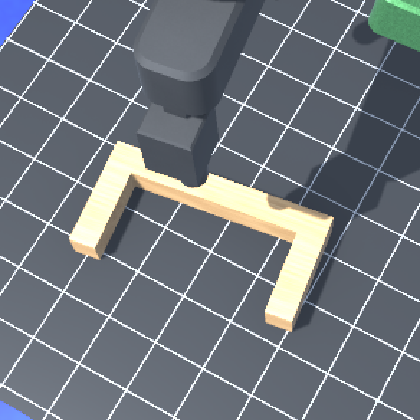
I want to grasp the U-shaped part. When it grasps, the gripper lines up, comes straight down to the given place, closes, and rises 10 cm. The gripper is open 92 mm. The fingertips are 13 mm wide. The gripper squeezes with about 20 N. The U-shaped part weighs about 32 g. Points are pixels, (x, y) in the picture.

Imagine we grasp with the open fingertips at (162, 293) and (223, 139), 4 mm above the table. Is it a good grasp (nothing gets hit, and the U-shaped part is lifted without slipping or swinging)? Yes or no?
Yes
